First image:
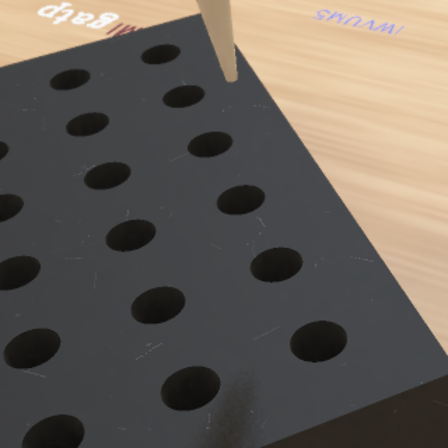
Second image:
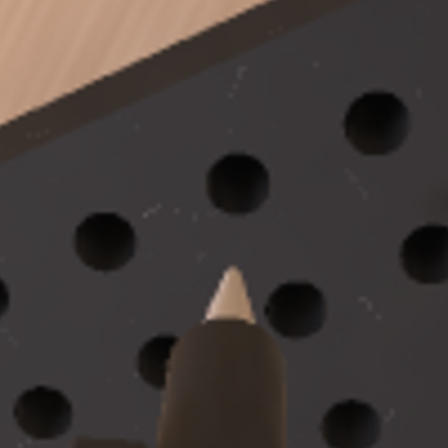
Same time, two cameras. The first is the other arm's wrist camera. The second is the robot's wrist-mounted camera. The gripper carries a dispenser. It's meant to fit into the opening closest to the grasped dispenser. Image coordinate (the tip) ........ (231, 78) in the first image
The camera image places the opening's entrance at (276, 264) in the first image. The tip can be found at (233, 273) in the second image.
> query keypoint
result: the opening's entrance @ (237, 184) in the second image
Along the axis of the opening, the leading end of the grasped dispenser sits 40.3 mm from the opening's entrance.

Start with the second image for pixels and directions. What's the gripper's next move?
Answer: It's lined up and straight, so slide it straight in.
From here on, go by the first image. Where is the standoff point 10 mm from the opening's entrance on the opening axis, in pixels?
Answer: (267, 223)
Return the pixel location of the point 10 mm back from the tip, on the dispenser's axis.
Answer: (218, 21)
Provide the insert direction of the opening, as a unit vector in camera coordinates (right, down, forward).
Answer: [0.07, 0.71, 0.70]
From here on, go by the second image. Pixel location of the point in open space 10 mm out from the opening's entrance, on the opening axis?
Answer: (236, 203)
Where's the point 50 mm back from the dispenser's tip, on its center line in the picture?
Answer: (222, 435)
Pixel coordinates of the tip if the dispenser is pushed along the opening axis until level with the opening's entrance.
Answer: (239, 186)
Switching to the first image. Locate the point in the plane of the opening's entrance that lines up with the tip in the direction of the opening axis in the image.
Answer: (275, 265)
